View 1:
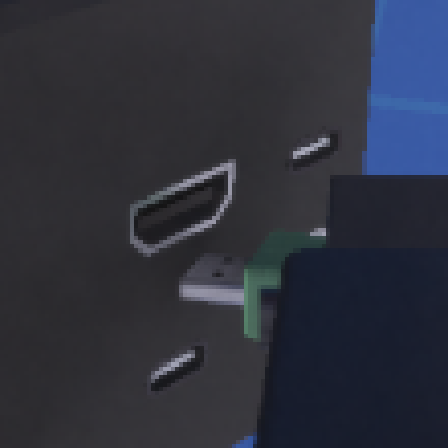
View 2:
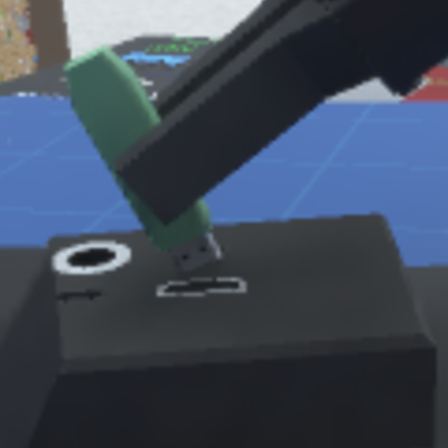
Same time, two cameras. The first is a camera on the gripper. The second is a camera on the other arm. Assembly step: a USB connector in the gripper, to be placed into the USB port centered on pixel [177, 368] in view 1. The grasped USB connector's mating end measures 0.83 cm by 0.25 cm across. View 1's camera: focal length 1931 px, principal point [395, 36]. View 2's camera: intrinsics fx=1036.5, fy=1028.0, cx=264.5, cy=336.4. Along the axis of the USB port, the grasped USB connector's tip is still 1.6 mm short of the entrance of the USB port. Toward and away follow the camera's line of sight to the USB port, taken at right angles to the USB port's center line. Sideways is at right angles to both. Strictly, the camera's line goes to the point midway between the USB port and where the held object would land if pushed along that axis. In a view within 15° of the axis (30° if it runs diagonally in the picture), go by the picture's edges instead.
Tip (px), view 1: [192, 275]
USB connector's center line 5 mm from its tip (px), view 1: [239, 280]
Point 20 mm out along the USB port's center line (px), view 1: [334, 434]
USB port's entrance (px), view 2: [204, 249]
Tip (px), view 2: [202, 264]
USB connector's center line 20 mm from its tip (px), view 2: [151, 173]
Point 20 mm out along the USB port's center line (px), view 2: [194, 151]
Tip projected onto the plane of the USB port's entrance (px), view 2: [203, 272]
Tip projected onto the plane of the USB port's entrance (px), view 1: [179, 270]

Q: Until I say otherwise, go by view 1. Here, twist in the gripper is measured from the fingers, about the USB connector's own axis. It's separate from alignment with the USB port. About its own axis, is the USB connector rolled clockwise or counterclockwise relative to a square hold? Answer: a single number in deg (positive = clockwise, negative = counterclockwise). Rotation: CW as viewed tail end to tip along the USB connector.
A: 7

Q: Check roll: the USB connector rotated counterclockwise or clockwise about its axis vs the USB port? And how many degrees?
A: 1° clockwise

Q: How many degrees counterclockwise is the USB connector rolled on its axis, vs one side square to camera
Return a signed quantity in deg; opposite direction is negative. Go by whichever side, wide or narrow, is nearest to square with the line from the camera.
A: 25

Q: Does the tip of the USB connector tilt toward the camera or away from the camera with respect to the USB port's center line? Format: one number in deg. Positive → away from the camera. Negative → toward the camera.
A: -17

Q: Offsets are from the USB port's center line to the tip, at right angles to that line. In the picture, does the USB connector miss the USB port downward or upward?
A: It misses upward in the picture.

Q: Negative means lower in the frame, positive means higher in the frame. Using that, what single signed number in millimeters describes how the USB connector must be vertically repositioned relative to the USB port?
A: -9 mm

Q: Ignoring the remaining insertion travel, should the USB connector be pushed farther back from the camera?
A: Yes.

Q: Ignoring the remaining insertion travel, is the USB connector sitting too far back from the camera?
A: No.

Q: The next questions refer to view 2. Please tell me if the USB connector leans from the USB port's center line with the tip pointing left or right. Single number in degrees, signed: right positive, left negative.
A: 22
